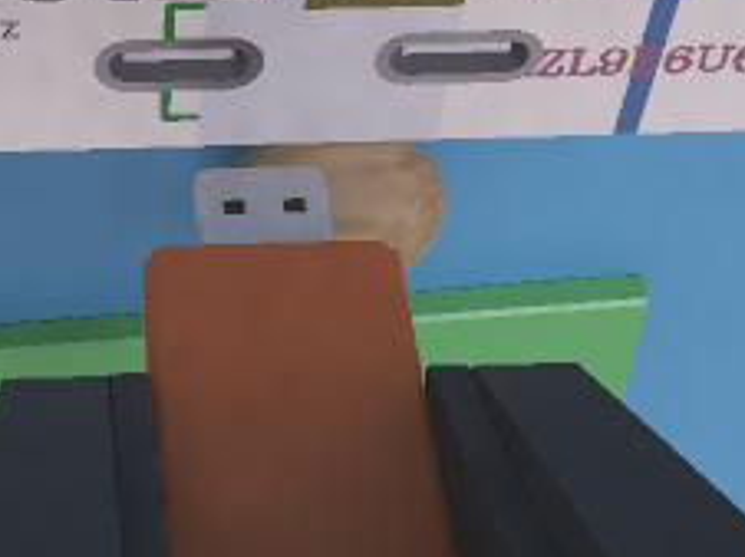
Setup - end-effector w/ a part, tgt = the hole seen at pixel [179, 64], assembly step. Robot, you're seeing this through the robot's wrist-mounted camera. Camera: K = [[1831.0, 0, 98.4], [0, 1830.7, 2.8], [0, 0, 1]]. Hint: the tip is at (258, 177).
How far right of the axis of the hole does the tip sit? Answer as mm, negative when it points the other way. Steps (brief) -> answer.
Tip at (258, 177), hole at (179, 64)
Gap along the axis ≈ 3.2 mm
Pushed straight in, it lands at (252, 139)
Its miss has a component of 64.1 px right
Scale that way ≈ 16.17 px/mm
Offset = 64.1 / 16.17 = 4.0 mm
Answer: 4.0
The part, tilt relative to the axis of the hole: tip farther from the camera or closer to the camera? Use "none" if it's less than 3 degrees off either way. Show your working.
Tip at (258, 177)
20 mm back along its center line: (292, 459)
If it were straight, that would be at (297, 460)
The difference has a component of 1.6 px closer to the camera
At about 9.81 px/mm, that's 1.6 / 9.81 = 0.2 mm
Its rear end leans asin(0.2 / 20) = 1° that way, so its tip points farther from the camera
Answer: none
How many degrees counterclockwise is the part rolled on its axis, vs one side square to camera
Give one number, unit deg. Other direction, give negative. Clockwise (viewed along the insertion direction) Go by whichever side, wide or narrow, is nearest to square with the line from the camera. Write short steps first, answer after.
Across its tip, its midline runs from (192, 179) to (323, 175)
Square to the camera, that would run from (192, 185) to (324, 170)
So it's rolled about 8° clockwise
Answer: -8
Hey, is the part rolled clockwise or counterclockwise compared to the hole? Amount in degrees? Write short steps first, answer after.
Across its tip, its midline runs from (192, 179) to (323, 175)
Matched to the hole, that would run from (192, 178) to (323, 176)
So it's rolled about 1° counterclockwise
Answer: Counterclockwise, 1 degree
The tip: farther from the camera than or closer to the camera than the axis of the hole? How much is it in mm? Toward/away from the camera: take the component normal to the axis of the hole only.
Farther, 7.6 mm
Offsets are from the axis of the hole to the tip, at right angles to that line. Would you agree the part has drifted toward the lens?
No
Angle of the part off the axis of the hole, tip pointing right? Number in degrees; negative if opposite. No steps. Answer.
1
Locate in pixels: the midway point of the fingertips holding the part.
(286, 445)
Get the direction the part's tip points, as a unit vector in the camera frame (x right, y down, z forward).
[-0.03, -0.70, 0.72]
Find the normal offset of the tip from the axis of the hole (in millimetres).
8.6 mm
